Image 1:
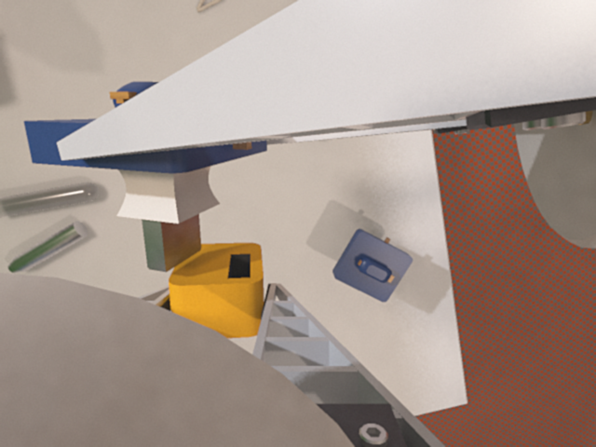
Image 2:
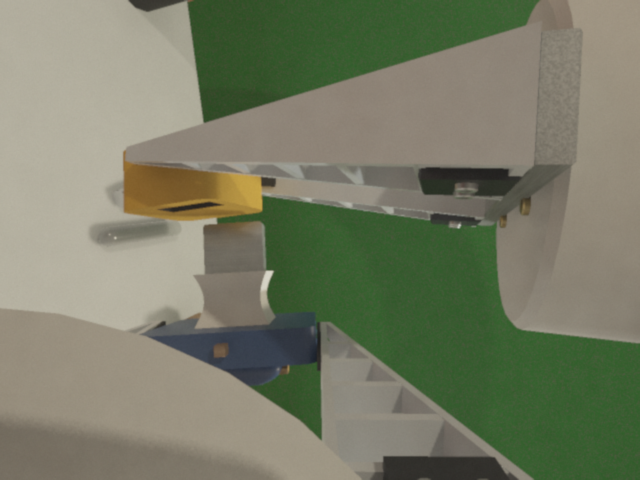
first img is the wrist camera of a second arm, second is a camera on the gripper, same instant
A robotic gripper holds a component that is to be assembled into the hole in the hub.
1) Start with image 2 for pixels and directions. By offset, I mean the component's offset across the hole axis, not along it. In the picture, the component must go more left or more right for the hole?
More left
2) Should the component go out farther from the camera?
No
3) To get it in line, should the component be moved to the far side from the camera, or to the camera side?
To the camera side, 16.5 mm.
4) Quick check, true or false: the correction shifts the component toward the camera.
True
